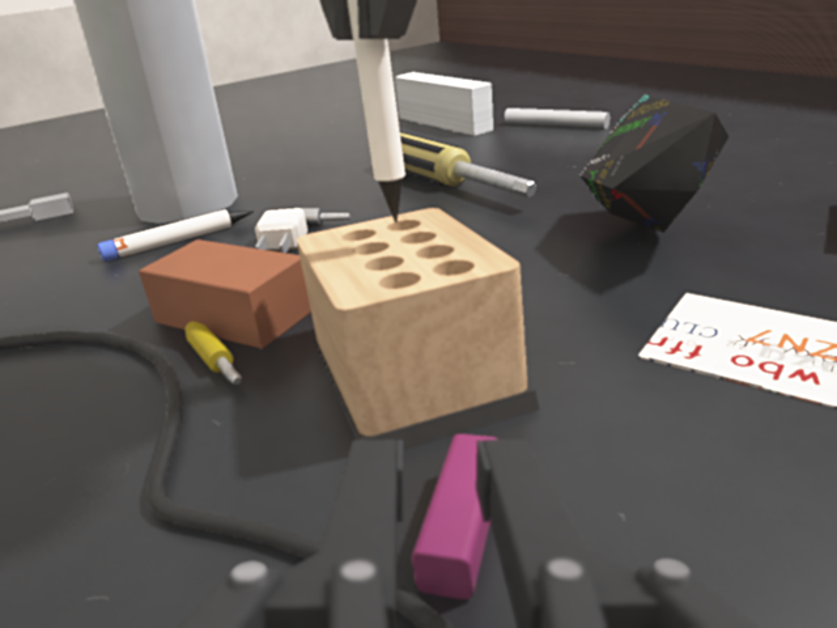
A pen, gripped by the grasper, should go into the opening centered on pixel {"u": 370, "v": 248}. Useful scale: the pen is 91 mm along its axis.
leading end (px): (396, 221)
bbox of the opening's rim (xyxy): [352, 241, 389, 255]
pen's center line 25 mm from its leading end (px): (386, 151)
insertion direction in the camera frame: [0.12, 0.90, 0.42]

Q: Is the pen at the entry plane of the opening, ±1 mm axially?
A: no
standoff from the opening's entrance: 8 mm
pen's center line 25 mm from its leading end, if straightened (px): (386, 151)

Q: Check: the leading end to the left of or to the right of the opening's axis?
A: right

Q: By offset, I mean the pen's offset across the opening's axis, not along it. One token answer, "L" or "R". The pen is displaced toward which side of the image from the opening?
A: R
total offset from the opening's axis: 10 mm
